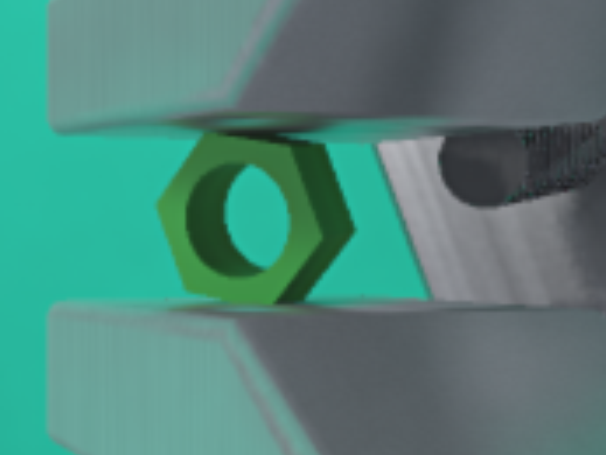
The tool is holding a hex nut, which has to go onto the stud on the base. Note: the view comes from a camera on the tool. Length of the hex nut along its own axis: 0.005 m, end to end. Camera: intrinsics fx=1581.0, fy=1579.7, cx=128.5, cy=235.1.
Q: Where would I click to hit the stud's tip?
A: (482, 162)

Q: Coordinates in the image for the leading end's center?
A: (275, 214)

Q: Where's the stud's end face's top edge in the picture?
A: (474, 115)

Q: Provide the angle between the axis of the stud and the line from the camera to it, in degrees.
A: 19

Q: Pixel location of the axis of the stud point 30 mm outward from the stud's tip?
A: (269, 194)

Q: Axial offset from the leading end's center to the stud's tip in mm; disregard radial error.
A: 8.4 mm

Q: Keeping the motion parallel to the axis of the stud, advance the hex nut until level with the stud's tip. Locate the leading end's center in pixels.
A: (331, 204)

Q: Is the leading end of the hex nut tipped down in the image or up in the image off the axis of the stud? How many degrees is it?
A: 0°

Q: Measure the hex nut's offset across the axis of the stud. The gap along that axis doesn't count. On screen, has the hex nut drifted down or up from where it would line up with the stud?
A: Down

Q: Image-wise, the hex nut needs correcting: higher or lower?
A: Higher

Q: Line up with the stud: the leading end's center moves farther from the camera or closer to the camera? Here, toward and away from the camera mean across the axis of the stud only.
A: closer

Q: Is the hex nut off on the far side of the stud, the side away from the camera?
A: Yes
